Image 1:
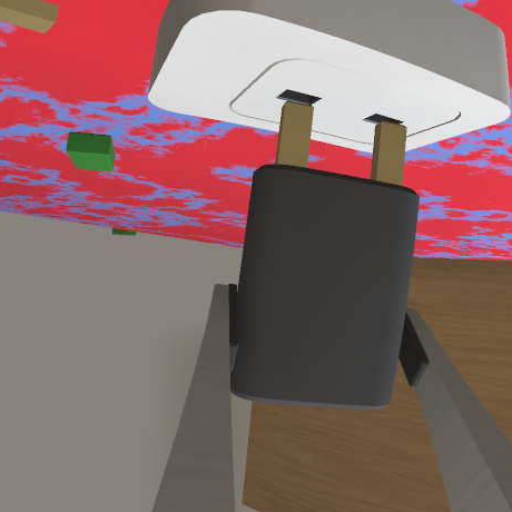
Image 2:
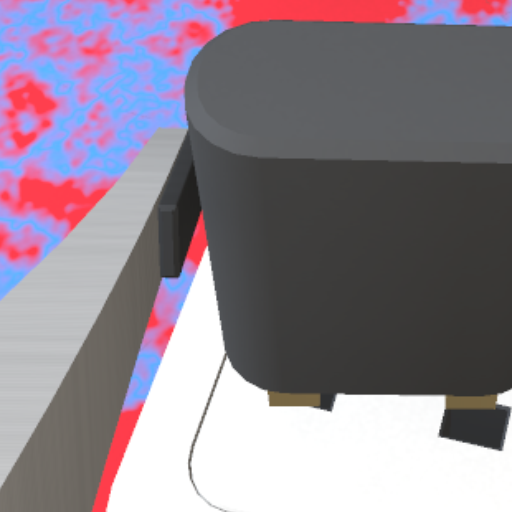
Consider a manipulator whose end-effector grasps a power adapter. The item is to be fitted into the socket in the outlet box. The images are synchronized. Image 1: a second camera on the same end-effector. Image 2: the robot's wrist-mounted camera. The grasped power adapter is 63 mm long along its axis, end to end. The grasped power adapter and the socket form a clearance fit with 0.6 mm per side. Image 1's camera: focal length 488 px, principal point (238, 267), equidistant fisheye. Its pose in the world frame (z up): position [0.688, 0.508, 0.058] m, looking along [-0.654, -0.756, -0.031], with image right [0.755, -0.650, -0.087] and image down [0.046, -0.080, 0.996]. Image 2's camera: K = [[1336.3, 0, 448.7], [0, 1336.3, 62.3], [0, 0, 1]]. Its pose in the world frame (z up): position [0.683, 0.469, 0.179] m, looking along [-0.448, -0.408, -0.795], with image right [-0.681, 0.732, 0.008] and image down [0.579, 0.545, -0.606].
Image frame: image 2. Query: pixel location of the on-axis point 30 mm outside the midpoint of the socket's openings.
(383, 291)

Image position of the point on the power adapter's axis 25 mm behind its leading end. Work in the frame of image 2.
(385, 293)

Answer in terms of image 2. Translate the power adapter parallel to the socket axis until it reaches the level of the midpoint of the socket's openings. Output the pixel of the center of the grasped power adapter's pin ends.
(383, 397)

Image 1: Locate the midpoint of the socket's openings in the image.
(342, 109)

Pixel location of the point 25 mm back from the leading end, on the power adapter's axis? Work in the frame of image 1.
(333, 225)

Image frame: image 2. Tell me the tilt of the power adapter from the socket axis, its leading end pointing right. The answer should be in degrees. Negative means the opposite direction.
-3

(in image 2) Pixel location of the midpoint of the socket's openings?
(390, 402)

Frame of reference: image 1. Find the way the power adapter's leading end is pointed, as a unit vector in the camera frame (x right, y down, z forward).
[0.13, -0.99, -0.01]

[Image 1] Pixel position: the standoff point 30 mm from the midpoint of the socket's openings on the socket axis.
(335, 244)

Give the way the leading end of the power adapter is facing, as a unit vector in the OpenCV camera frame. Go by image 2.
[-0.05, 0.64, 0.77]

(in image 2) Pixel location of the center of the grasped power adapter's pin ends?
(383, 394)

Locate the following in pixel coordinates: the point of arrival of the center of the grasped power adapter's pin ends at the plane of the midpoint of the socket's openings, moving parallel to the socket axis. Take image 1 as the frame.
(345, 111)

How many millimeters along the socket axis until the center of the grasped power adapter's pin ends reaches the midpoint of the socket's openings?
0.8 mm

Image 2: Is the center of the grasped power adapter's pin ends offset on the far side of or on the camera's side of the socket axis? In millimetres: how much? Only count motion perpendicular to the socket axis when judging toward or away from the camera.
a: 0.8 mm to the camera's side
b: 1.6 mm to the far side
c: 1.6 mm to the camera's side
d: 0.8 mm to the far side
d

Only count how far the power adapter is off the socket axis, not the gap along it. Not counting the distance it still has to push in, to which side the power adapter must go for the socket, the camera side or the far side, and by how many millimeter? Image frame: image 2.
To the camera side, 0.8 mm.

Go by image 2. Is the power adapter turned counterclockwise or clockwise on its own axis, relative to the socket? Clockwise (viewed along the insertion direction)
counterclockwise

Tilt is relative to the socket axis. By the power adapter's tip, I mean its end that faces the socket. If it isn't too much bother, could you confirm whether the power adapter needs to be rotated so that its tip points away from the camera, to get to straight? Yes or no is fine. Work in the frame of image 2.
Yes

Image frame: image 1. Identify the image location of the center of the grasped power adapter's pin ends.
(345, 114)

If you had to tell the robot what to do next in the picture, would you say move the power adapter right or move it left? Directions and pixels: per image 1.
I'd say move it left.
